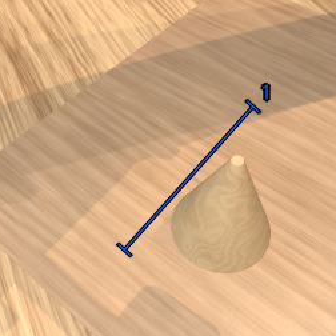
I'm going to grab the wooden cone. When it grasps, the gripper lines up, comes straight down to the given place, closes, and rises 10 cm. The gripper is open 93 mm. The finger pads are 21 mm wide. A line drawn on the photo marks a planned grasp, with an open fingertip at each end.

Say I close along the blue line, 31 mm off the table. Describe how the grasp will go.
It slips out as the fingers close.
